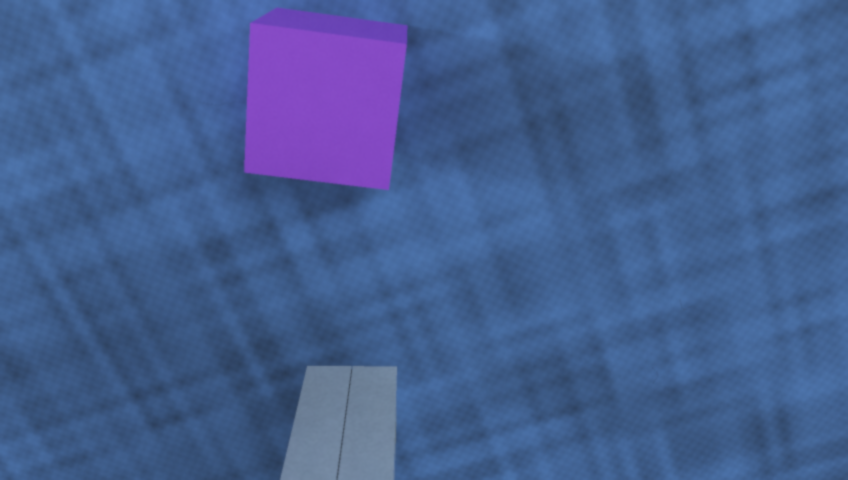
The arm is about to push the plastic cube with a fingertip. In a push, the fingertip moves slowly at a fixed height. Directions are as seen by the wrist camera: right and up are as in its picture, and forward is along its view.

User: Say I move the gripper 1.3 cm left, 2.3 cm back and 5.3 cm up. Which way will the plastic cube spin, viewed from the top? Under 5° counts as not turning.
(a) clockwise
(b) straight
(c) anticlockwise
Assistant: a

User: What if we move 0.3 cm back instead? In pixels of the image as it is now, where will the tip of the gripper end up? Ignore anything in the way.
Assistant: [351, 388]
